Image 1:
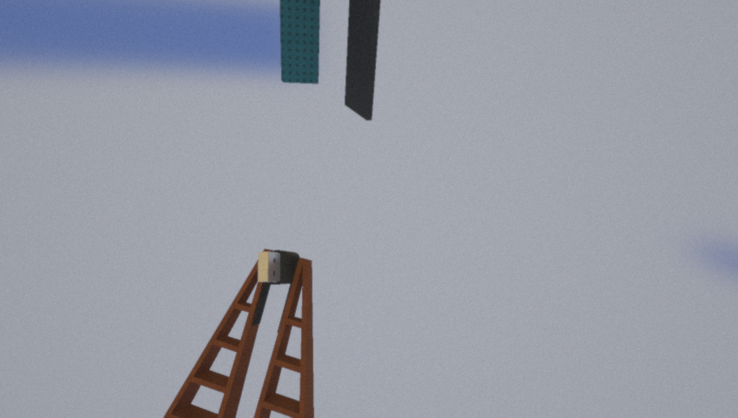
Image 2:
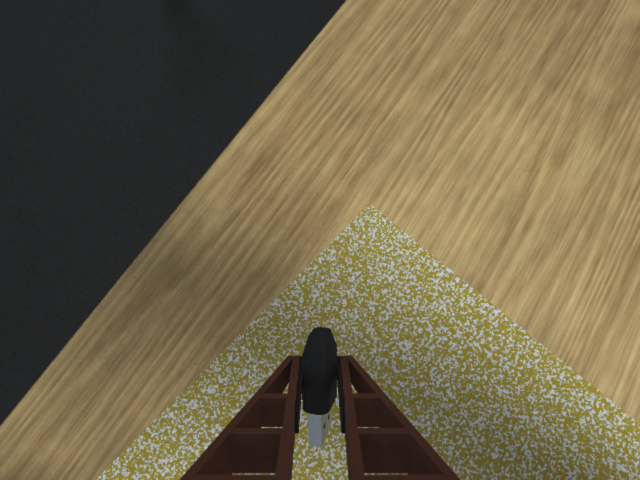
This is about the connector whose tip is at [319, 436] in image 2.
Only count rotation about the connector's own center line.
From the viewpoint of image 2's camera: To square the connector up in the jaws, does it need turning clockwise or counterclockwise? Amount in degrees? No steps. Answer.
Counterclockwise, 16°
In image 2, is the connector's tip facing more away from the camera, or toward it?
Away
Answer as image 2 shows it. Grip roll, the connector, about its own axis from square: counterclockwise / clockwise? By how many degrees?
Clockwise, 16°
